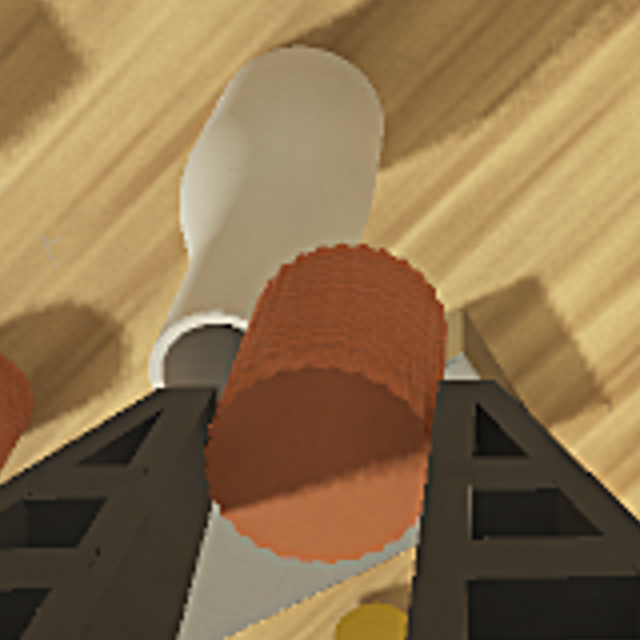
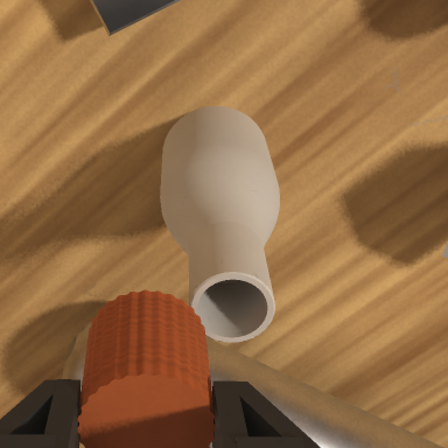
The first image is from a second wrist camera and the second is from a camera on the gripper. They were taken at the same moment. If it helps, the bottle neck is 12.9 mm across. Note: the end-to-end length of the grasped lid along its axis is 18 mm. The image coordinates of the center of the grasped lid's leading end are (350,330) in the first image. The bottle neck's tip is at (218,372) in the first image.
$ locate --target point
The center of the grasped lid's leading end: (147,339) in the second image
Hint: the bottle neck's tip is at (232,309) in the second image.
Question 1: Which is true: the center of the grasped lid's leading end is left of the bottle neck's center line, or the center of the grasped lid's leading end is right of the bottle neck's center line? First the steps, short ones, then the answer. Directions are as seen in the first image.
Leading end at (350,330), bottle neck at (218,372)
Gap along the axis ≈ 1.5 mm
Pushed straight on, it lands at (352,321)
Its miss has a component of 117.4 px right
Scale that way ≈ 10.78 px/mm
Offset = 117.4 / 10.78 = 10.9 mm
=> right
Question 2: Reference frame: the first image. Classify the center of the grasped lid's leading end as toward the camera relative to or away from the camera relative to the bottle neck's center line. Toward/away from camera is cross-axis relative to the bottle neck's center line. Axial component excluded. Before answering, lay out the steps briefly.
The first image: leading end at (350,330), bottle neck at (218,372)
The second image: leading end at (147,339), bottle neck at (232,309)
Let g be the gap along the axis, d the offset away from the first image's camera, and s the offset to the right in the first image
s ≈ 10.9 mm
In the first image it looks -6.4 mm out along the axis: 0.59 g + 0.8 d - 0.06 s = -6.4
In the second image it looks 3.3 mm out along the axis: 0.58 g - 0.74 d - 0.34 s = 3.3
Solving: g = 1.5 mm, d = -8.3 mm
=> toward
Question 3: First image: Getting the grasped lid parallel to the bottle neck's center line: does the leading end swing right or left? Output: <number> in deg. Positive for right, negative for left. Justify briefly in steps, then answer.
Leading end at (350,330)
10 mm back along its center line: (335,399)
If it were straight, that would be at (339,399)
The difference has a component of 4.2 px left
At about 12.0 px/mm, that's 4.2 / 12.0 = 0.4 mm
Its rear end leans asin(0.4 / 10) = 2° that way, so its leading end points right
=> -2
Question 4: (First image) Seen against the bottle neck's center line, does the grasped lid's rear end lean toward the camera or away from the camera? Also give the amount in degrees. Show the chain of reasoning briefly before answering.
If it were straight, the grasped lid would be seen about 33° from end-on
It's seen about 34° from end-on
Its rear end leans 34 - 33 = 1° away from the camera, so its leading end points toward the camera
=> away, 1°
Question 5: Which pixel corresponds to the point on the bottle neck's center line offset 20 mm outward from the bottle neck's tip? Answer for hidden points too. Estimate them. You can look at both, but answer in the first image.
(165,531)
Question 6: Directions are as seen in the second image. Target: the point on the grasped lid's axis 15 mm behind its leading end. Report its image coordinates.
(146,410)
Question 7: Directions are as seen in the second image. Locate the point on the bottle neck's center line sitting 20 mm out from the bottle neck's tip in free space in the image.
(243,404)
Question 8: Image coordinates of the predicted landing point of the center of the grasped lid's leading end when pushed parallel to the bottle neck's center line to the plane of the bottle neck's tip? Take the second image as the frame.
(147,333)
